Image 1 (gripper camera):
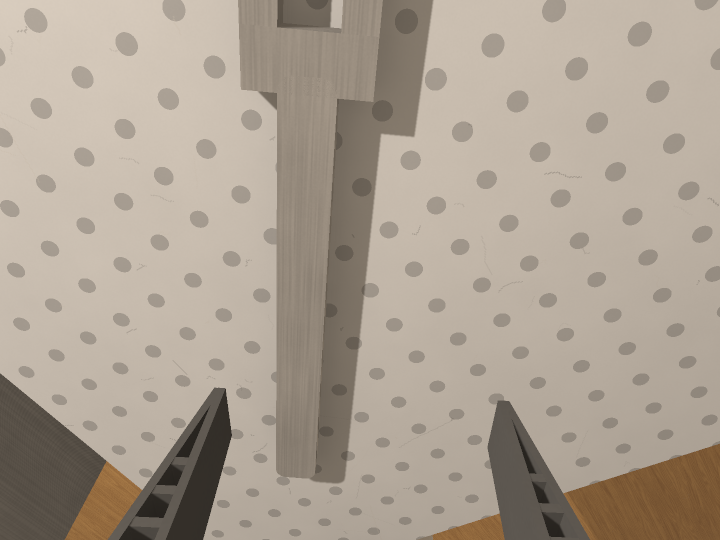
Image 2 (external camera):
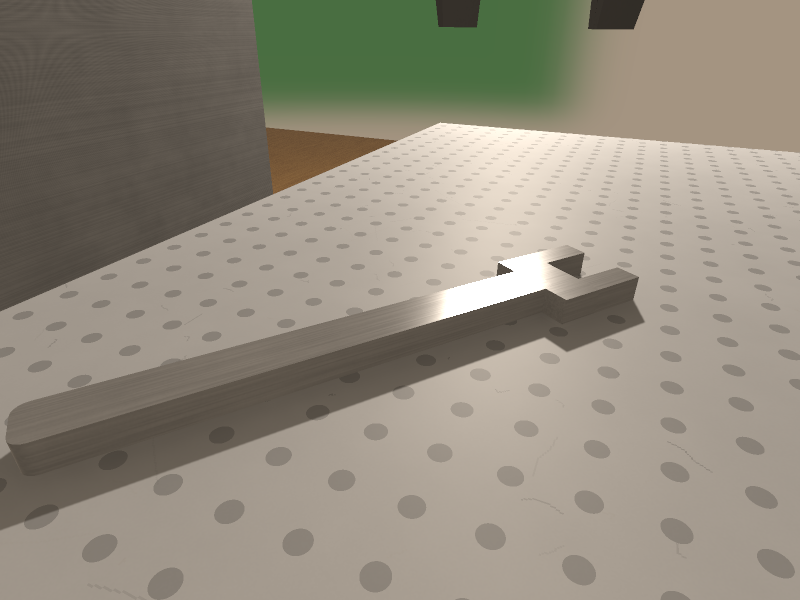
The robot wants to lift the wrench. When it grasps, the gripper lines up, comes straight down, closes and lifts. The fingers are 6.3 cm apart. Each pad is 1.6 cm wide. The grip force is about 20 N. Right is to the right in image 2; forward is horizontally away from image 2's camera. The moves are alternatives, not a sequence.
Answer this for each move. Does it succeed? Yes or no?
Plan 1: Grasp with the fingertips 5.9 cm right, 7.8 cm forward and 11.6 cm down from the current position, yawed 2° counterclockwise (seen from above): No
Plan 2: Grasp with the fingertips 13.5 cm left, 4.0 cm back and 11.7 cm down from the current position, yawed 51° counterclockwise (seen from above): No
